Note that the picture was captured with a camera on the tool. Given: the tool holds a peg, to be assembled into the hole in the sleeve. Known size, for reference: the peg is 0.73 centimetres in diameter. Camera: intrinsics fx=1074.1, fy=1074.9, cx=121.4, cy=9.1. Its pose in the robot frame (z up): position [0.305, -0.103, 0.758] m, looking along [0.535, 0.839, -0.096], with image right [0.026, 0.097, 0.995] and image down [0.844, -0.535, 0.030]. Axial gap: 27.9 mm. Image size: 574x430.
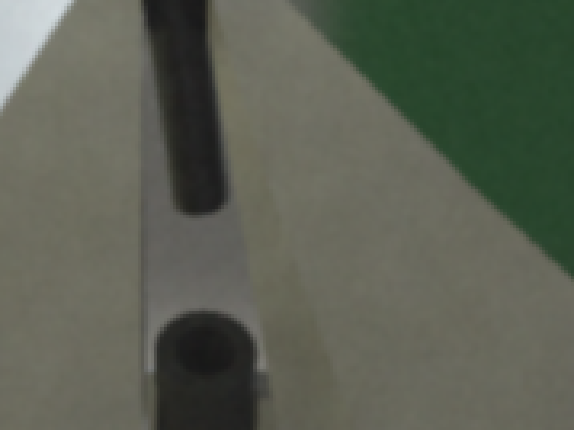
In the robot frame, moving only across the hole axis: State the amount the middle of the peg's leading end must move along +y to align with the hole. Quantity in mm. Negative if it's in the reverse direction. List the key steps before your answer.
Move right ≈ 0.9 mm, along [0.00, 0.02, 1.00]
Move farther from the camera ≈ 1.0 mm, along [0.00, 1.00, -0.02]
y: 0.9 × 0.02 + 1.0 × 1.0 = 1.0 mm
=> 1.0

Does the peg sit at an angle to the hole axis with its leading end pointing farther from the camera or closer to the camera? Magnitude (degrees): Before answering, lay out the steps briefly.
Leading end at (200, 202)
20 mm back along its center line: (182, 66)
If it were straight, that would be at (202, 70)
The difference has a component of 5.0 px farther from the camera
At about 5.12 px/mm, that's 5.0 / 5.12 = 1.0 mm
Its tail end leans asin(1.0 / 20) = 3° that way, so its leading end points closer to the camera
=> 3 deg closer

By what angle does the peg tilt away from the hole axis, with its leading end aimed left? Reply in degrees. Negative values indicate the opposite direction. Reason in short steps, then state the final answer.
Leading end at (200, 202)
20 mm back along its center line: (182, 66)
If it were straight, that would be at (202, 70)
The difference has a component of 19.4 px left
At about 8.82 px/mm, that's 19.4 / 8.82 = 2.2 mm
Its tail end leans asin(2.2 / 20) = 6° that way, so its leading end points right
=> -6

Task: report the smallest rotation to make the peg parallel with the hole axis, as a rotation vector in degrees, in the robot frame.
[0, 6, 3]

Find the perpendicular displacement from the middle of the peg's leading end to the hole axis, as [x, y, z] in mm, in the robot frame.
[0.0, 1.0, 0.9]

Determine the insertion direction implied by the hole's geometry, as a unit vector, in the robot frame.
[1.00, 0.00, 0.00]

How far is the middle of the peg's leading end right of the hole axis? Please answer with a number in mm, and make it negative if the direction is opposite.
-0.9

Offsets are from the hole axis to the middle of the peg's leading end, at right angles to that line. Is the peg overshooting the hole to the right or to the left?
left

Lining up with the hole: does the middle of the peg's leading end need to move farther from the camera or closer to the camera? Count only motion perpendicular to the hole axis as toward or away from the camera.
Farther

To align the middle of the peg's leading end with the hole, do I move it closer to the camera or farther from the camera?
Farther

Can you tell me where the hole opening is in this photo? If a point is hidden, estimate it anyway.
(205, 350)

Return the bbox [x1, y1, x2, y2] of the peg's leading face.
[179, 188, 222, 217]

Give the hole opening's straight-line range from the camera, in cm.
15.6 cm

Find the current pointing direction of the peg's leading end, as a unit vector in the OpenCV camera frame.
[0.14, 0.87, 0.48]

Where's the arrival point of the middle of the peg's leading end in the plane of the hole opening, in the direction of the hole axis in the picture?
(198, 355)

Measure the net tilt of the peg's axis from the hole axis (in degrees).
7

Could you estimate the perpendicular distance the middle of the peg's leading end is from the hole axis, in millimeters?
1.3
